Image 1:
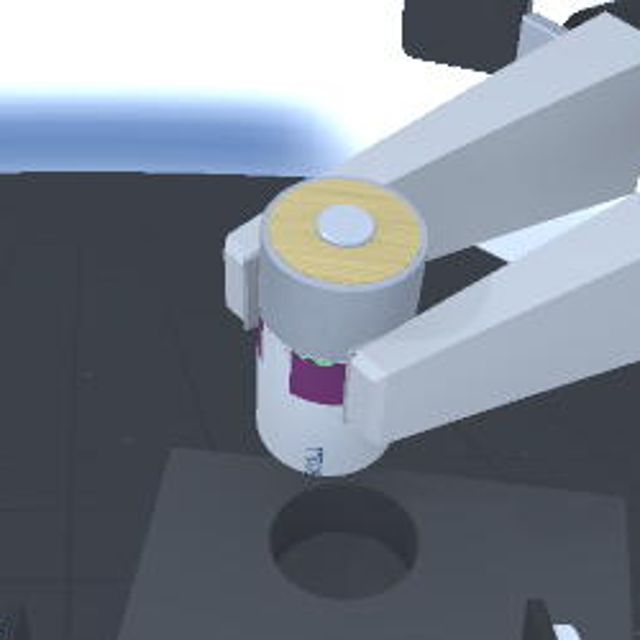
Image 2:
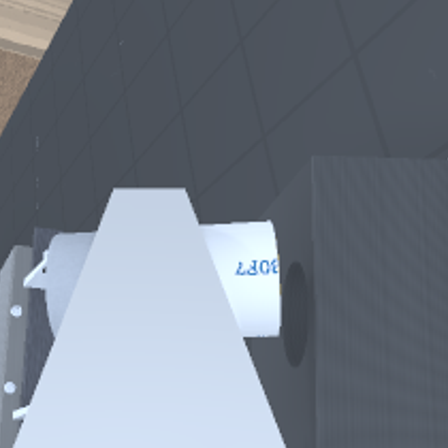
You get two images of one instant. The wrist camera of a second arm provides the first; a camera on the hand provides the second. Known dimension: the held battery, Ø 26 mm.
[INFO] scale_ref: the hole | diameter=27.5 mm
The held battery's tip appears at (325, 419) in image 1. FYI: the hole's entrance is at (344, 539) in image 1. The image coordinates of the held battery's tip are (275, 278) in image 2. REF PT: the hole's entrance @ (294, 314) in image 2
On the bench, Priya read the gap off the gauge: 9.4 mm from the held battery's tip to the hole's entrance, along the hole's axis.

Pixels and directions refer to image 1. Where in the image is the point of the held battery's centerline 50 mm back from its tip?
(345, 229)
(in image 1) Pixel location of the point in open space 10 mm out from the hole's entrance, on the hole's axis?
(346, 503)
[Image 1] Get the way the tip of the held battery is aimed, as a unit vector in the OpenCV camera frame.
[-0.01, 0.45, 0.89]
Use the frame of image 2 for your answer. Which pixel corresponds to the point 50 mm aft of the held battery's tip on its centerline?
(59, 289)
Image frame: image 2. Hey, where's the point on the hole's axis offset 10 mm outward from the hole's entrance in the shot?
(255, 313)
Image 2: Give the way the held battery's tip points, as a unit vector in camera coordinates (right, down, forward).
[0.99, -0.06, -0.11]
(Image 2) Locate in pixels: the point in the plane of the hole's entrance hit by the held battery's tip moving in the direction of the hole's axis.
(316, 279)
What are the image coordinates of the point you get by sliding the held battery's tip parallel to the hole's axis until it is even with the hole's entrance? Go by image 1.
(324, 453)
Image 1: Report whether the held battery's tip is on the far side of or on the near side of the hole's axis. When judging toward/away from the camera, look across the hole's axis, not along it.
Far side
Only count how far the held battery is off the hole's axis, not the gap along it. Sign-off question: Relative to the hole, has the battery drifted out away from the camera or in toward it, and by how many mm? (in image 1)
Out away from the camera, 21 mm
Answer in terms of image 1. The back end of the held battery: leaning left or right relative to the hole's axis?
Right
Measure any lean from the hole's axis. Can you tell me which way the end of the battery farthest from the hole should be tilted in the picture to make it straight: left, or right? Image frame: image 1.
Left
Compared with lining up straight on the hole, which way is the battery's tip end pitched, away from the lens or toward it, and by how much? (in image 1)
Away from the lens, 9°
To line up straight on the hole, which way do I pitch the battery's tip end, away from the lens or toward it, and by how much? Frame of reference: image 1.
Toward the lens, 9°
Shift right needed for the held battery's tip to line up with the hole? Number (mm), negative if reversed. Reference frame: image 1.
4
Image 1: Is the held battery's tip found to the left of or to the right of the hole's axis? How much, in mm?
Left, 4 mm
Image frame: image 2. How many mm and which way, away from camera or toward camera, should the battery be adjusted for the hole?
20 mm away from the camera.
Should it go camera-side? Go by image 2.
No.
